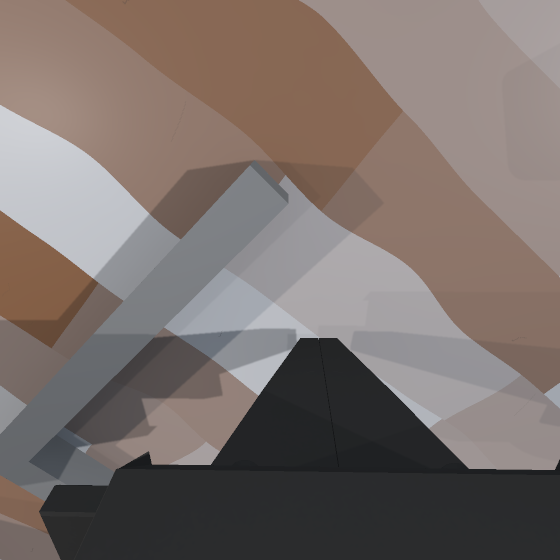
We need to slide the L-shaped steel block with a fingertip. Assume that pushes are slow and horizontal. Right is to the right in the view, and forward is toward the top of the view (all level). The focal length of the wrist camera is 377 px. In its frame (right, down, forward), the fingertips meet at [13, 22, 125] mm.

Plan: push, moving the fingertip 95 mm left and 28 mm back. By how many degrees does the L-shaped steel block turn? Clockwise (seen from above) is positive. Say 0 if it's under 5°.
0

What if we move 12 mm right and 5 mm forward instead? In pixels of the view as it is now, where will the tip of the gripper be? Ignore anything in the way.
[356, 332]
